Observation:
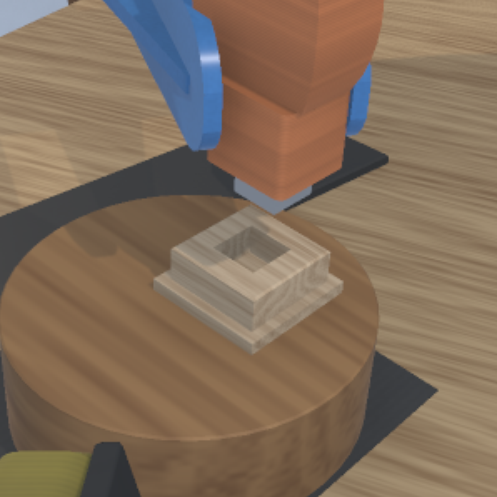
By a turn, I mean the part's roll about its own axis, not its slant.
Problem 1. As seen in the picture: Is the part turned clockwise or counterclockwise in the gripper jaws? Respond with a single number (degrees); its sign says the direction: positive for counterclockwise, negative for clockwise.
30

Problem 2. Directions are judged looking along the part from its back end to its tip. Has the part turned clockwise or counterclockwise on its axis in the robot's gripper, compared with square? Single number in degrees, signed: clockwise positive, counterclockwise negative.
-30

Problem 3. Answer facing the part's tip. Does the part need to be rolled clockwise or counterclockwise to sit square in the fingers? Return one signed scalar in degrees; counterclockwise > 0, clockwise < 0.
30

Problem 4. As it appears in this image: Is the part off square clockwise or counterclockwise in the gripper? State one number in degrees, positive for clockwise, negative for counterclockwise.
-30
